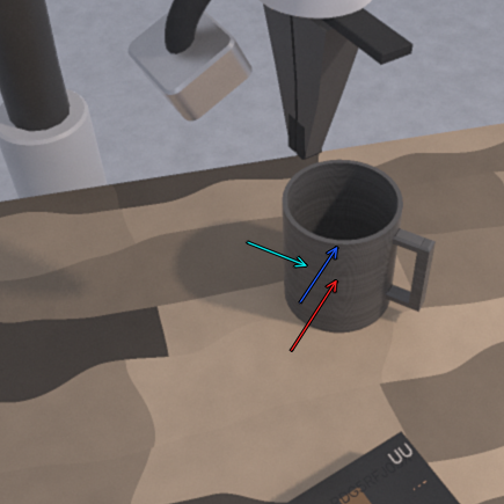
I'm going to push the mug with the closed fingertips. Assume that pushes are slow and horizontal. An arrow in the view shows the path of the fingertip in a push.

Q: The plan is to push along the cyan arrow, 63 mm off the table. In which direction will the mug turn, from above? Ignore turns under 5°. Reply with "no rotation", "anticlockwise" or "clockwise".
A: anticlockwise
